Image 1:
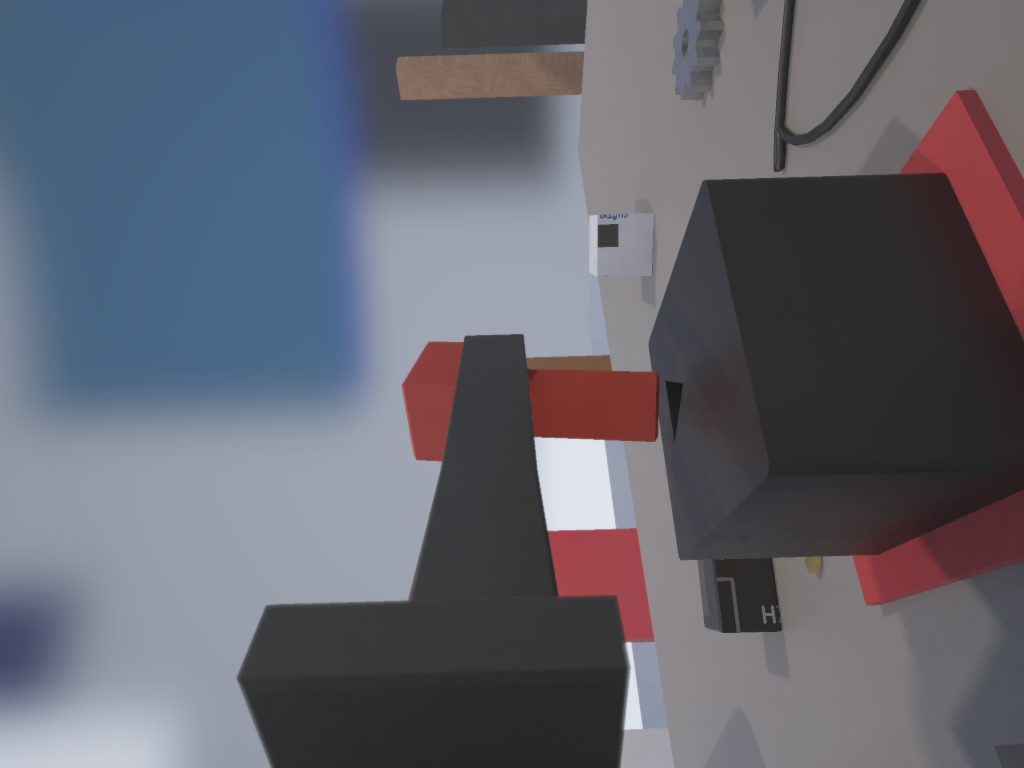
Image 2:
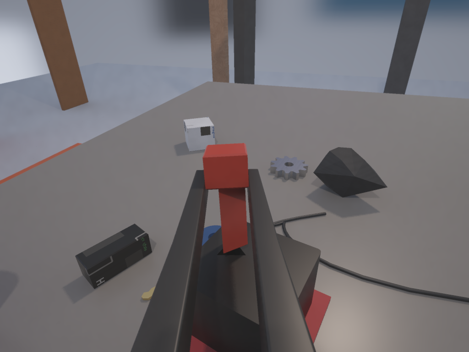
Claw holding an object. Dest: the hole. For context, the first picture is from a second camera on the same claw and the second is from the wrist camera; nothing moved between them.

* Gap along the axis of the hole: 0.46 cm
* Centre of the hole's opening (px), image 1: x=674, y=402
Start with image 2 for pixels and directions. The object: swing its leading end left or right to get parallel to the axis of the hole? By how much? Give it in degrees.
Left, 1.9 degrees
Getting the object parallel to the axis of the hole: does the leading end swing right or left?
Left
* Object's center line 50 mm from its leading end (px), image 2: x=226, y=172
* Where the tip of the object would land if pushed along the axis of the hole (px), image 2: x=232, y=251
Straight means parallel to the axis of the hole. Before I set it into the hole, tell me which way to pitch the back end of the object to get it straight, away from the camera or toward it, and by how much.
Toward the camera by 9.7°
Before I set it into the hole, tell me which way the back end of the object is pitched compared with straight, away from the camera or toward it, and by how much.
Away from the camera by 9.7°
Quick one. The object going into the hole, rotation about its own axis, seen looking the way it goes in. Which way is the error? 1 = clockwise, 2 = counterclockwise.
2
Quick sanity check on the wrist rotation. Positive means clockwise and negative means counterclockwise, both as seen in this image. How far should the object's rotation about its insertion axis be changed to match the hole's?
32.5°
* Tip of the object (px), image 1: x=657, y=406
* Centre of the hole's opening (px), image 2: x=231, y=249
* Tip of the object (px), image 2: x=231, y=245
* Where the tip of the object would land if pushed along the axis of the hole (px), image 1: x=675, y=405
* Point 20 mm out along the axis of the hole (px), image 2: x=231, y=225
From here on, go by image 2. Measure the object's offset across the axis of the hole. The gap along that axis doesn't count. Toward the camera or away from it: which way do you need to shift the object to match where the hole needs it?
Away
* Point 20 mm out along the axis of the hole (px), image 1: x=597, y=404
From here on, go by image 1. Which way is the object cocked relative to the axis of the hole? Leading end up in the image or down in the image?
Down
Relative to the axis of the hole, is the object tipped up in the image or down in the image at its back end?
Up
